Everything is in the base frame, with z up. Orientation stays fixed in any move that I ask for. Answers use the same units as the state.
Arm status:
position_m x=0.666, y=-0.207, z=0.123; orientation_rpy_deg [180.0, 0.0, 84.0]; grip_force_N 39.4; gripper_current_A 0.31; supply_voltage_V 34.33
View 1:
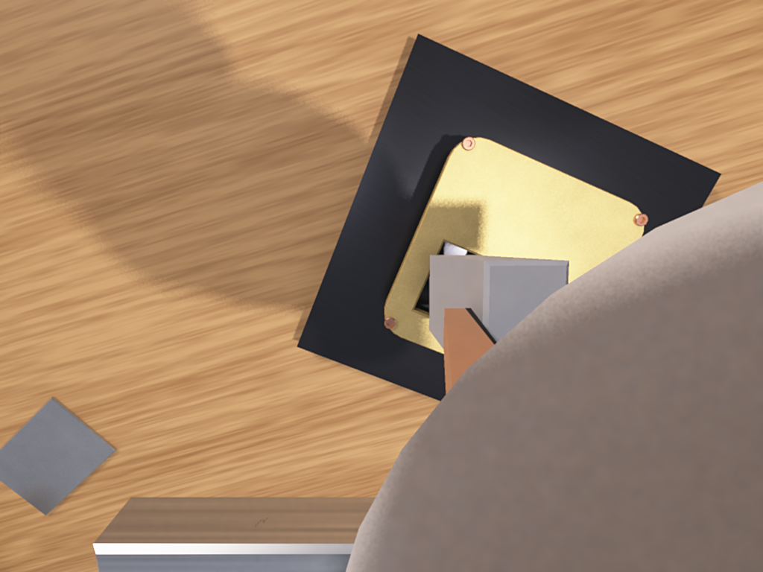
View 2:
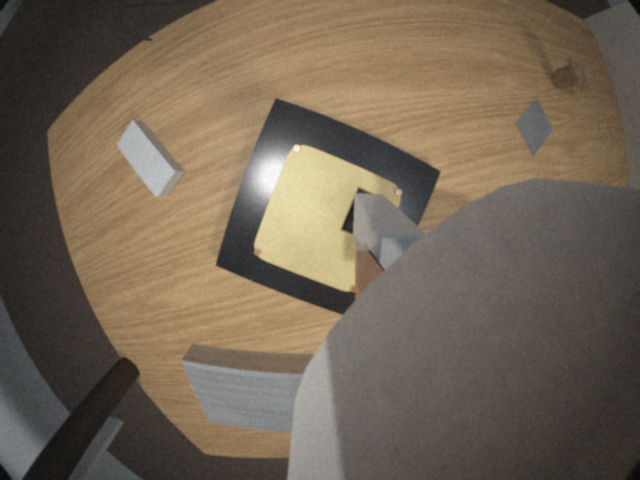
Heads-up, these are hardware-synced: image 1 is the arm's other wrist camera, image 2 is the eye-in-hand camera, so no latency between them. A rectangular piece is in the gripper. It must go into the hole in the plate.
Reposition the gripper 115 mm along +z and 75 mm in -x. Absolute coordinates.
x=0.591, y=-0.207, z=0.238
